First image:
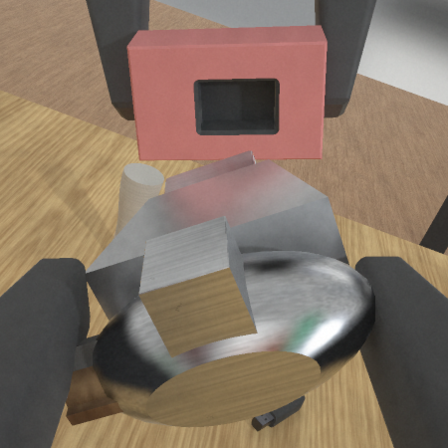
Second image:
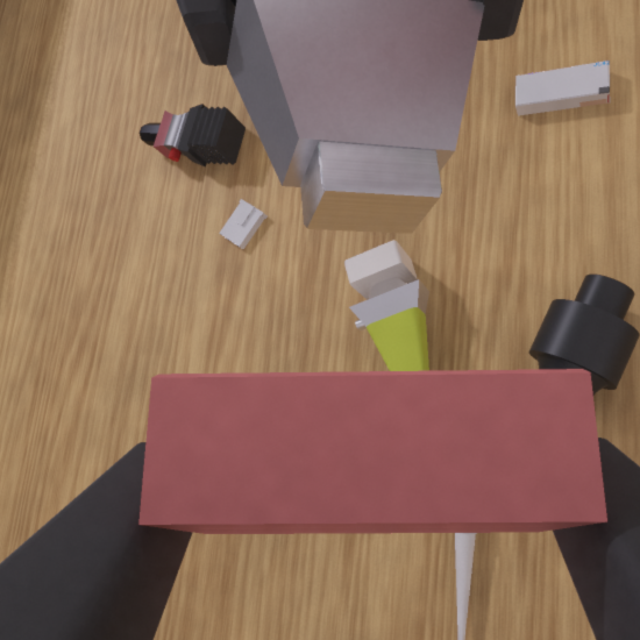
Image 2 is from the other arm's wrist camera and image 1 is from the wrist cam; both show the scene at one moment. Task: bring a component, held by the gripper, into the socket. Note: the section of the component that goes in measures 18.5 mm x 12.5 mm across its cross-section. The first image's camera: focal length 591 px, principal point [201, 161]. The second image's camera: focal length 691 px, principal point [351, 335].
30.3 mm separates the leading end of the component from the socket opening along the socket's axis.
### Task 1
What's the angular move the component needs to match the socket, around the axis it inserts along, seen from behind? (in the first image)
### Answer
18 degrees clockwise
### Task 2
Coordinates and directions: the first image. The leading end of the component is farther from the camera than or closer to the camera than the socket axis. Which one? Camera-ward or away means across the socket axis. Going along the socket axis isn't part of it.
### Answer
Farther
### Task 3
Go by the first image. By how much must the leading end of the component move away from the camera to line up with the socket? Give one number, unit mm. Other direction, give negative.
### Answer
-6.2
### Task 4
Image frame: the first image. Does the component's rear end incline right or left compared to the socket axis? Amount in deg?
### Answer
Right, 5°
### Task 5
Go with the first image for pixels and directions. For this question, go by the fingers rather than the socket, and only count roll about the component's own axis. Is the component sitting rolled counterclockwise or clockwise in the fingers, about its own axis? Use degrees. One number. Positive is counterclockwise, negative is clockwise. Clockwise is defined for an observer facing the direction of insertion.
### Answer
19
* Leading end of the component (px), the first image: [218, 188]
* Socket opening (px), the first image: [236, 107]
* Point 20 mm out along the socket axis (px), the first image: [234, 141]
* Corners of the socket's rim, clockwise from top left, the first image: [197, 83], [275, 81], [275, 131], [199, 132]
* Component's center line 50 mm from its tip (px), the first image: [230, 373]
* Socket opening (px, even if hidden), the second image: [351, 401]
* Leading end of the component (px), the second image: [371, 213]
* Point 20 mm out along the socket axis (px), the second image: [350, 260]
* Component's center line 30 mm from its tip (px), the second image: [352, 50]
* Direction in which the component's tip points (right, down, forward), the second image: [0.09, 0.95, -0.30]
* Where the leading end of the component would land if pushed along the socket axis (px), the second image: [374, 410]
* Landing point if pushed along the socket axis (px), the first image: [225, 129]
